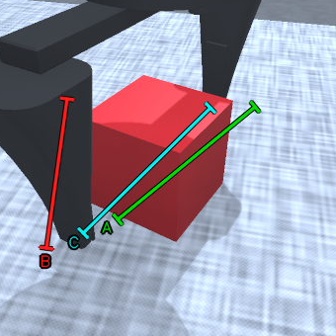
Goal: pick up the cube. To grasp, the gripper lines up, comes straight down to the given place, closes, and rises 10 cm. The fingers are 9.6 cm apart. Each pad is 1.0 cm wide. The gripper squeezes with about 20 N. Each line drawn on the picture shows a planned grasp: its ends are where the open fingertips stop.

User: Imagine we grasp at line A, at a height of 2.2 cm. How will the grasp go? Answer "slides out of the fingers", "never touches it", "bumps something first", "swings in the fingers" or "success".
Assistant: success
